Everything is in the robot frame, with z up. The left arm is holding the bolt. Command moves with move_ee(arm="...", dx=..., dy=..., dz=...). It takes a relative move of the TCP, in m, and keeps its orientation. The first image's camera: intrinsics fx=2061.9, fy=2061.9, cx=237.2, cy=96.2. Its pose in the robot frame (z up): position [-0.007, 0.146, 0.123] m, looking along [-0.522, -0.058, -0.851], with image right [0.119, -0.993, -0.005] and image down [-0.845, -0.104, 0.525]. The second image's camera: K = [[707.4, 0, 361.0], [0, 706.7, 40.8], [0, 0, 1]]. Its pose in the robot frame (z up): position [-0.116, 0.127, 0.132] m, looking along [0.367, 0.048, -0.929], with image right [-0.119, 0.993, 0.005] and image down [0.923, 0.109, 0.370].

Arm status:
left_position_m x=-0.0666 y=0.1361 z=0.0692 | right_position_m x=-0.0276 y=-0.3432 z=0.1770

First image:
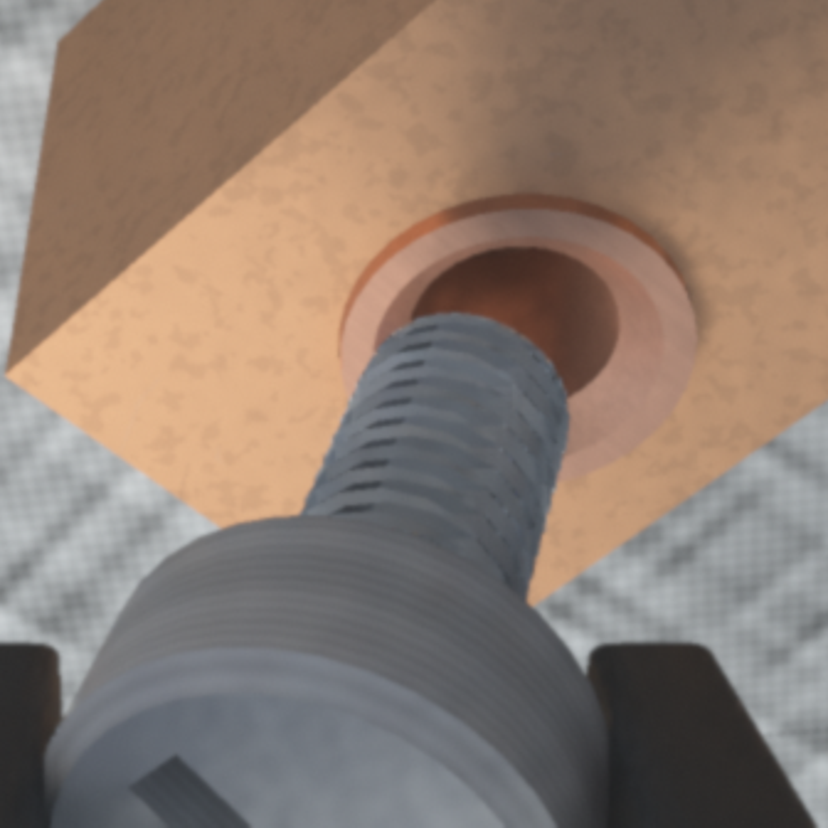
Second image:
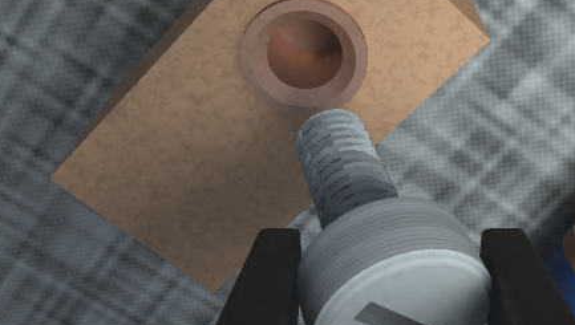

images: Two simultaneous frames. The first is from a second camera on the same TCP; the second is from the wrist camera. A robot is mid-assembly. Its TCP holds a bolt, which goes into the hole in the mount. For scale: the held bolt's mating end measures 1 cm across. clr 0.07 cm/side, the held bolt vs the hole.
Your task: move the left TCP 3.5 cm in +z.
move_ee(arm="left", dx=0.0000, dy=0.0000, dz=0.0350)

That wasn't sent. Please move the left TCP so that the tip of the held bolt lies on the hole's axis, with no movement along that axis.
move_ee(arm="left", dx=-0.0059, dy=-0.0049, dz=0.0000)
